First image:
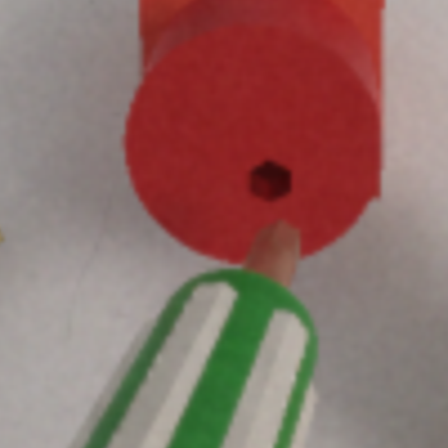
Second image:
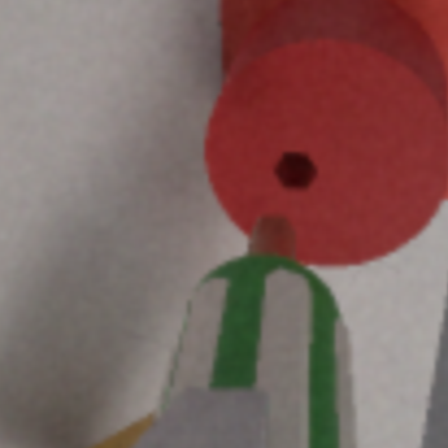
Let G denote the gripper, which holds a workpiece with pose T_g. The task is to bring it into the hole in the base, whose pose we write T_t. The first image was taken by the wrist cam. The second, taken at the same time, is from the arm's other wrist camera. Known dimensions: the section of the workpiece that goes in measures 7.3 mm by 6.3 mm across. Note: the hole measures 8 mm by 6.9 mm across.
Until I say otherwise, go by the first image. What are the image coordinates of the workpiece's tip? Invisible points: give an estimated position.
(280,241)
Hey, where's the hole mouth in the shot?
(269,181)
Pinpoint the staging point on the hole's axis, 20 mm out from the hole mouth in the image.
(264,234)
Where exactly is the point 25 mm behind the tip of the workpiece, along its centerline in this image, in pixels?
(251,309)
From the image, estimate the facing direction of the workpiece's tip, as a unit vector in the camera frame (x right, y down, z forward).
[0.13, -0.21, 0.97]
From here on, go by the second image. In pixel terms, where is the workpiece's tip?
(273,232)
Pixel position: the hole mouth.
(295,171)
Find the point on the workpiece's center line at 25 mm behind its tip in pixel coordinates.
(266,295)
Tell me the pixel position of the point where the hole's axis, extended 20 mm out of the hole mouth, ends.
(283,224)
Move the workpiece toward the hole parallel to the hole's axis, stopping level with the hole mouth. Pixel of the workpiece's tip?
(284,183)
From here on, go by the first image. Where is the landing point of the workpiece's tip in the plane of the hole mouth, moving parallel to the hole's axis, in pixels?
(284,192)
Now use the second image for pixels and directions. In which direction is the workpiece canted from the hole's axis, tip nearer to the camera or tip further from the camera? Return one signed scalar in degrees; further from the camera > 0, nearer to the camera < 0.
+7.9
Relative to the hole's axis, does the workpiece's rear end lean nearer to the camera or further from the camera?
nearer
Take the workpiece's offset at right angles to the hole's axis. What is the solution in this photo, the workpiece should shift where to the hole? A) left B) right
B
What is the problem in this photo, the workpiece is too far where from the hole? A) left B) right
A
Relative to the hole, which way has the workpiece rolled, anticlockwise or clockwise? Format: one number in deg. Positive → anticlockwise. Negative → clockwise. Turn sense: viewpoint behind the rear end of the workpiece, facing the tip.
0.0
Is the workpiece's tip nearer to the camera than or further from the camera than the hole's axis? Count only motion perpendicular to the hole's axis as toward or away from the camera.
further
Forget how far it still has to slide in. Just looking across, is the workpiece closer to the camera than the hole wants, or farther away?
farther away
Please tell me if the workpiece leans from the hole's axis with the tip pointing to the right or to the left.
left
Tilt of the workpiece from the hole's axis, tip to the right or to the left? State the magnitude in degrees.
left, 2.6°
